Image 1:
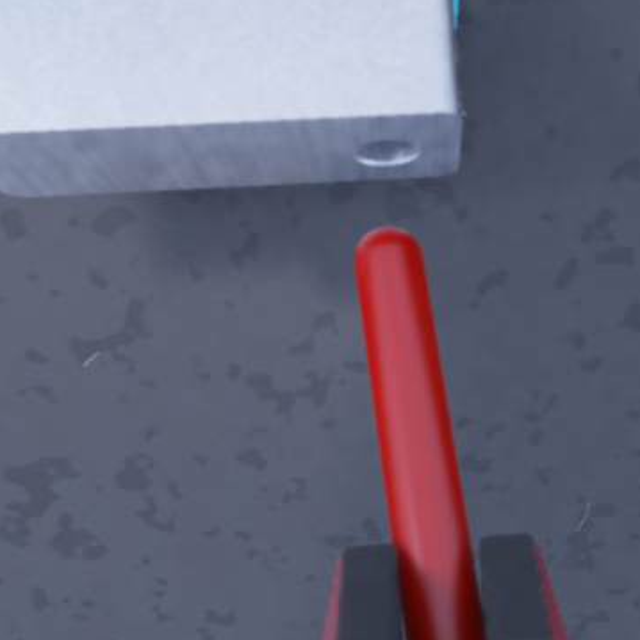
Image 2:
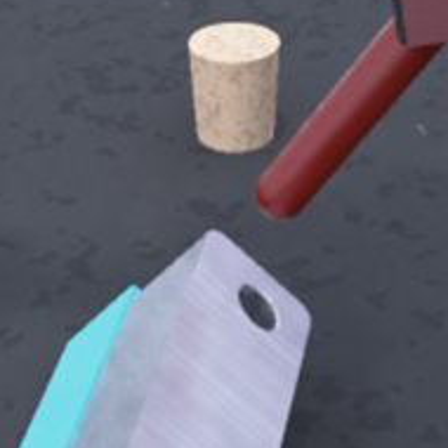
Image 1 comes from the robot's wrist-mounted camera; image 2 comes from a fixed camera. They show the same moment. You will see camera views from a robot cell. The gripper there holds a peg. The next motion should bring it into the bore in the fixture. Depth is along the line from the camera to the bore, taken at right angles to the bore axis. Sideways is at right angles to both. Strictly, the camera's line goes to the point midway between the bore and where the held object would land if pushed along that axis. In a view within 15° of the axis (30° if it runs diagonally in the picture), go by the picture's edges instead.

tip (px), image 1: (384, 230)
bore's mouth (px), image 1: (386, 153)
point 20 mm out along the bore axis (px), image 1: (392, 288)
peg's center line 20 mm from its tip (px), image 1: (407, 380)
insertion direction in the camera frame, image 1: [-0.07, -0.95, 0.31]
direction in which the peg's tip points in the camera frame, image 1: [-0.18, -0.89, 0.42]
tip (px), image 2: (266, 212)
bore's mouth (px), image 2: (258, 307)
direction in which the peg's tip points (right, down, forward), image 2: [-0.59, 0.61, 0.54]
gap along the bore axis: 15.4 mm
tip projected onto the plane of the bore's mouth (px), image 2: (206, 264)
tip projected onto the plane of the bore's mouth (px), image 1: (379, 120)

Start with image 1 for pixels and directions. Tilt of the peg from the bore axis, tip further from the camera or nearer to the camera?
further

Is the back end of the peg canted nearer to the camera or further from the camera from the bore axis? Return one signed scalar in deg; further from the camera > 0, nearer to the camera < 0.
-7

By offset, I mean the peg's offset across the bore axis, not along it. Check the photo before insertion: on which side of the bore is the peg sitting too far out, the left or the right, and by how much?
The left, 0.8 mm

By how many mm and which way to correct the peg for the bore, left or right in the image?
0.8 mm right

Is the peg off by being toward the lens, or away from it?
Toward the lens, 12.4 mm.

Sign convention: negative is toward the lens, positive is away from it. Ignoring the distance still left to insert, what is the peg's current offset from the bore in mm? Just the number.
-12.4
